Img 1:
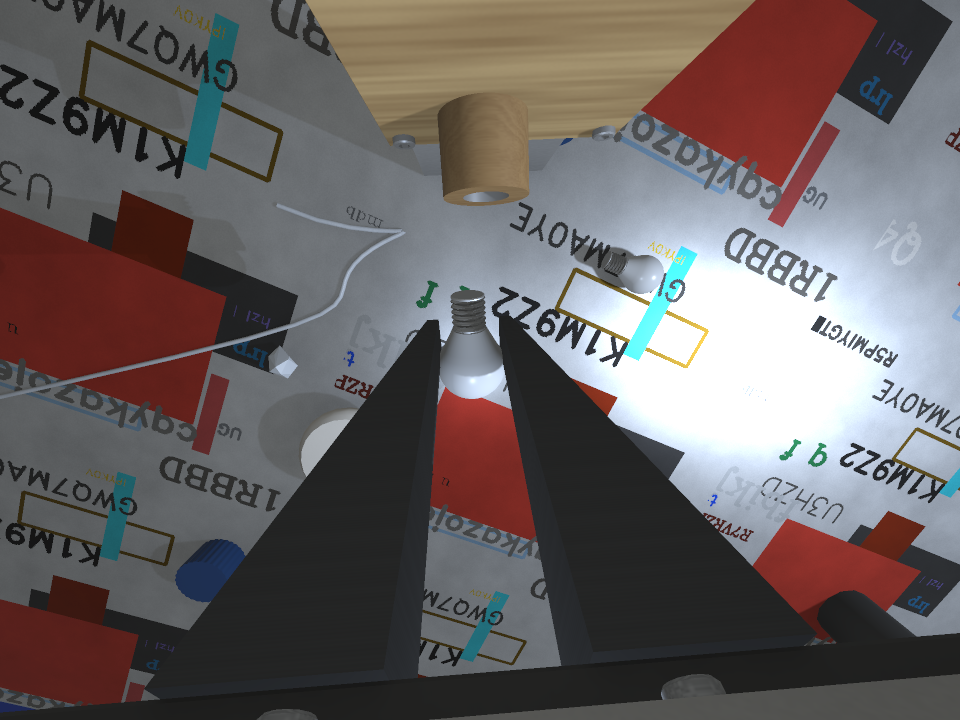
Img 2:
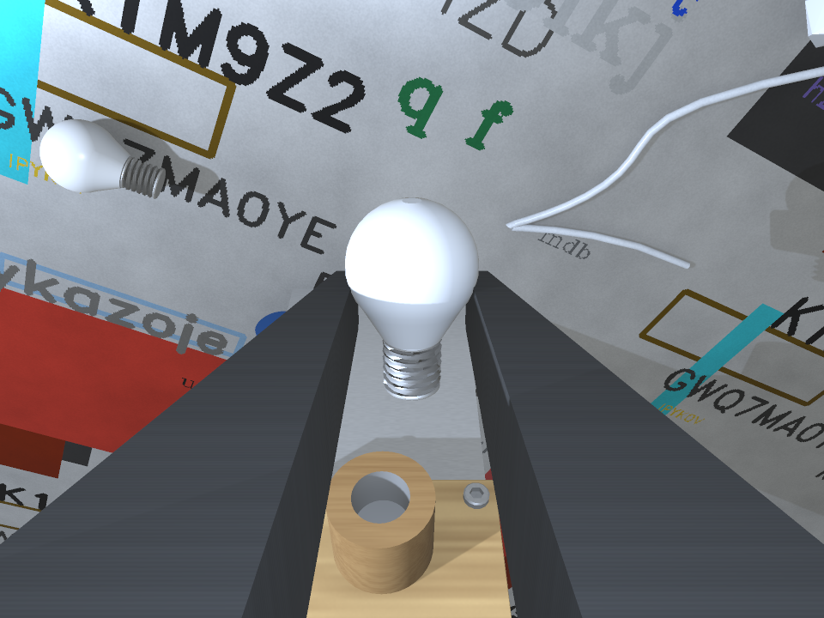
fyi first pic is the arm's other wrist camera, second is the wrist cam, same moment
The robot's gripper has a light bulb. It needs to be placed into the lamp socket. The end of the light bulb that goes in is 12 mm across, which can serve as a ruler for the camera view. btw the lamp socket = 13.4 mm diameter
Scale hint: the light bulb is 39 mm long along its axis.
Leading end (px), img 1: (467, 294)
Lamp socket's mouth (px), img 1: (486, 197)
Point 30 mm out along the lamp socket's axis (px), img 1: (490, 300)
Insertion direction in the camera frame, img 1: [-0.05, -0.97, -0.24]
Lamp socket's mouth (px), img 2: (380, 496)
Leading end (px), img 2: (412, 385)
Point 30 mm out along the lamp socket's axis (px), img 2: (375, 408)
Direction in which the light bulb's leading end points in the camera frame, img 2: [0.00, 0.89, 0.45]
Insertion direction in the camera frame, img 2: [0.00, 0.77, 0.64]
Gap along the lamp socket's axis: 28.0 mm
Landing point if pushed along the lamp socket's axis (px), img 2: (412, 466)
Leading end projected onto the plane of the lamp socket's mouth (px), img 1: (462, 204)

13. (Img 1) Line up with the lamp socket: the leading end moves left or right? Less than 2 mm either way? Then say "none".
Right

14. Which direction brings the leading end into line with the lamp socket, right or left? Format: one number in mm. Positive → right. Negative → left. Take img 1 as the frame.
7.4

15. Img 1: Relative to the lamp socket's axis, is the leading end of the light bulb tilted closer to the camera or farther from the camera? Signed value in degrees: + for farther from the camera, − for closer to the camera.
-13

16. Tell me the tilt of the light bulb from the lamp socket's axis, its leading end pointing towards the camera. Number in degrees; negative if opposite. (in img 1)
13

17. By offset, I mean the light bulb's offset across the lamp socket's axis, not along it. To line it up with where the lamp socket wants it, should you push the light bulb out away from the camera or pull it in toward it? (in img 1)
Pull in
